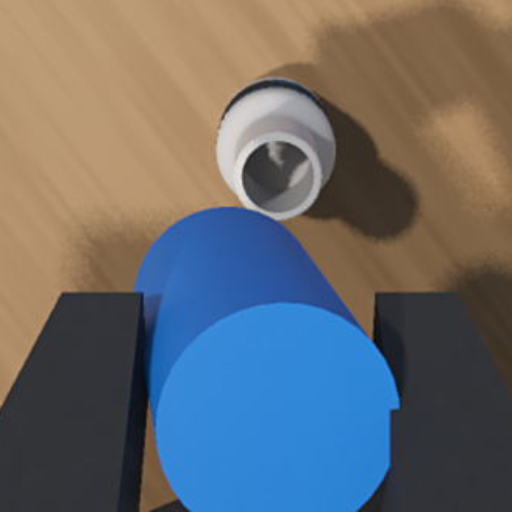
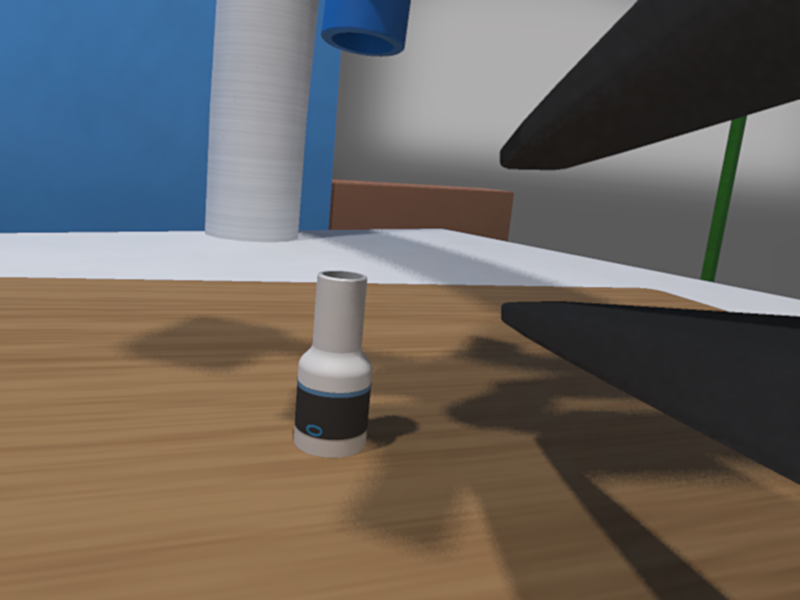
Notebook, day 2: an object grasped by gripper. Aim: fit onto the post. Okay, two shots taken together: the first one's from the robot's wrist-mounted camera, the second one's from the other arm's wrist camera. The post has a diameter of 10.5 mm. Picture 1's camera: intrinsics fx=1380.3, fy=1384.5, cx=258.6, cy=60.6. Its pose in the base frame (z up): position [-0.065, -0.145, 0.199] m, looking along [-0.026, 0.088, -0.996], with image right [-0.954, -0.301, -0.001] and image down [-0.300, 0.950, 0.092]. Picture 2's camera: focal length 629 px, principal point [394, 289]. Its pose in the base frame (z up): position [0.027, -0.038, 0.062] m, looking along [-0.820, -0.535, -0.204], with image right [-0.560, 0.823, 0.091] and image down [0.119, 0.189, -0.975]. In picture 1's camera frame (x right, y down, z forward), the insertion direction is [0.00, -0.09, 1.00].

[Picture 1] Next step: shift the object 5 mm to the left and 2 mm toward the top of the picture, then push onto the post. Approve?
No. That move goes the wrong way. Swing the object's tail end 8 deg to the left, pivoting on its leading end. Shift the object 5 mm to the right and 2 mm toward the top of the picture. Then slide it straight on.
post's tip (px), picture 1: [277, 176]
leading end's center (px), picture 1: [225, 296]
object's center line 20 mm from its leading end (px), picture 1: [256, 370]
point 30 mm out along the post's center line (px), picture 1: [281, 231]
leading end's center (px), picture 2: [362, 43]
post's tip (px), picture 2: [342, 275]
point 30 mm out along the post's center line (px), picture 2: [353, 127]
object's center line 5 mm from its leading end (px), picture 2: [366, 16]
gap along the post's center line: 45 mm
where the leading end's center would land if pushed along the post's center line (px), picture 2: [344, 280]
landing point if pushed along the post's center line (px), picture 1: [235, 196]

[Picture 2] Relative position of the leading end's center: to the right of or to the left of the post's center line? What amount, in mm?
0 mm
